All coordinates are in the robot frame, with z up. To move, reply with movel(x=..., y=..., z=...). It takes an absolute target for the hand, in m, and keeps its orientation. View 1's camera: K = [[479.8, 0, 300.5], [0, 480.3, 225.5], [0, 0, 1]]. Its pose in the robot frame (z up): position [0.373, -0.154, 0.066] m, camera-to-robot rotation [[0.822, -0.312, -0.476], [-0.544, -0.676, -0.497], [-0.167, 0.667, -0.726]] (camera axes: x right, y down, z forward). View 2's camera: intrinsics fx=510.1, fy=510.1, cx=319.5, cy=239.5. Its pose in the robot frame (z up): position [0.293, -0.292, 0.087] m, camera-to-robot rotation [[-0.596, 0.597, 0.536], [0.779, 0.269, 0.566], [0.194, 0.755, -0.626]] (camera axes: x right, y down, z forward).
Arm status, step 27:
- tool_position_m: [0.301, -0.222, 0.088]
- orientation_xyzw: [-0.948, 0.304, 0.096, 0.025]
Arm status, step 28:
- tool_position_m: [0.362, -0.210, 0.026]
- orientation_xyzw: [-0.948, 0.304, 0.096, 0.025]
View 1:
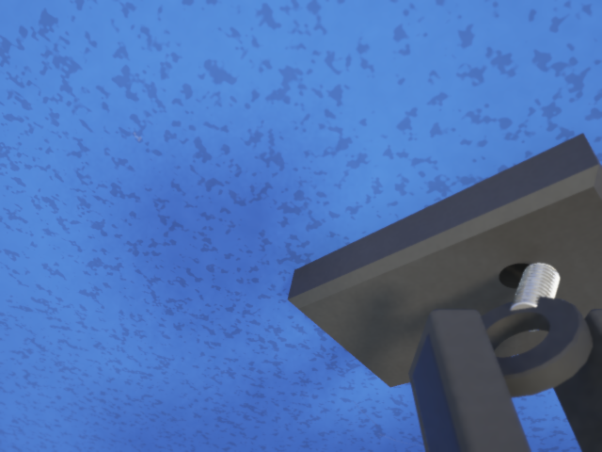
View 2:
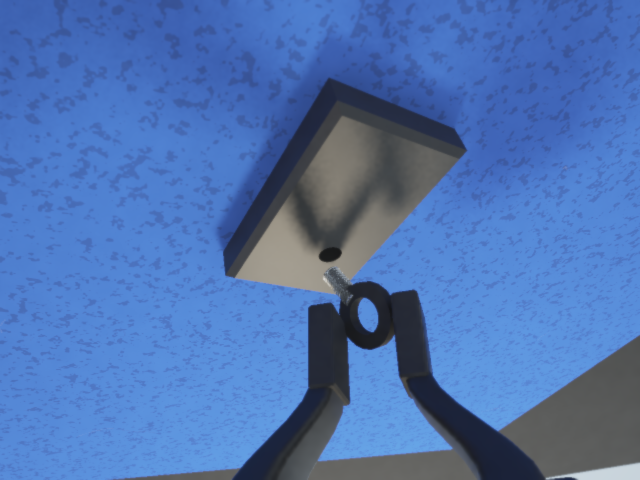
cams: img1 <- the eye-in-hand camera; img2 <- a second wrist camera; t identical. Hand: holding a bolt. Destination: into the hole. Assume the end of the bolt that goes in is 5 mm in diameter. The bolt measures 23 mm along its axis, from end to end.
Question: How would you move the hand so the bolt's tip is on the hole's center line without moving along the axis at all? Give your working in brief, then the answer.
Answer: Now at [0.362, -0.210, 0.026]
Move by [-0.003, -0.002, 0.000]
x: 0.362 - 0.003 = 0.359
y: -0.210 - 0.002 = -0.212
z: 0.026 + 0.000 = 0.026
So: movel(x=0.359, y=-0.212, z=0.026)

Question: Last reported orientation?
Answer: [-0.948, 0.304, 0.096, 0.025]

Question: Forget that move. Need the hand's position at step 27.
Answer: [0.301, -0.222, 0.088]
